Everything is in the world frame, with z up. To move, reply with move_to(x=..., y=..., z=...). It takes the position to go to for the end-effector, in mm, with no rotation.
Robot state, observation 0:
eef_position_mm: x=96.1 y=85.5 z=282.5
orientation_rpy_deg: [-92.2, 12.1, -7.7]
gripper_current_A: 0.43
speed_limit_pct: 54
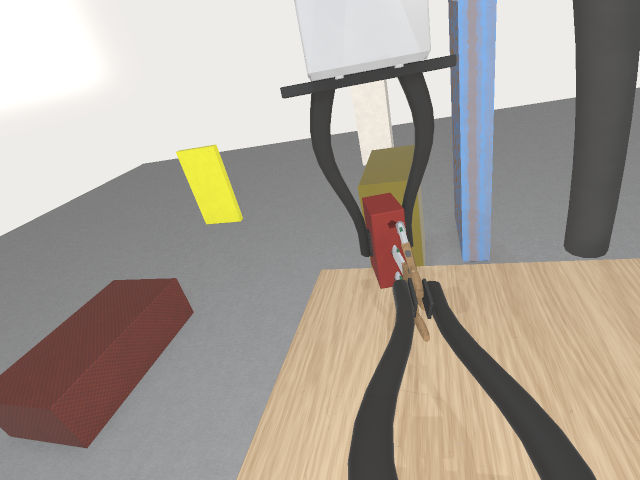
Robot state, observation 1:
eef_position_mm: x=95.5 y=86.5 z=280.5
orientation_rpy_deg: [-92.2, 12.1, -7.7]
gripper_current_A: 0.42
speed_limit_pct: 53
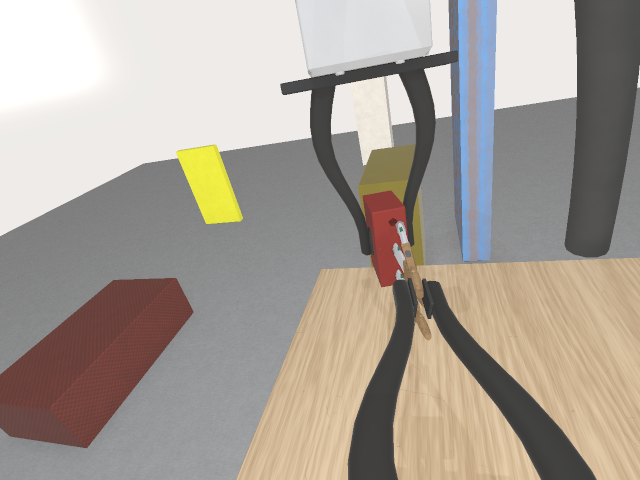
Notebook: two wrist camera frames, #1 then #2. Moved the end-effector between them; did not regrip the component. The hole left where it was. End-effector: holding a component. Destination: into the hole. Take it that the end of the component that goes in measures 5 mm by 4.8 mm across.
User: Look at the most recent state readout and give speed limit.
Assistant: 53%

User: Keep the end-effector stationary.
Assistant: move_to(x=95.5, y=86.5, z=280.5)
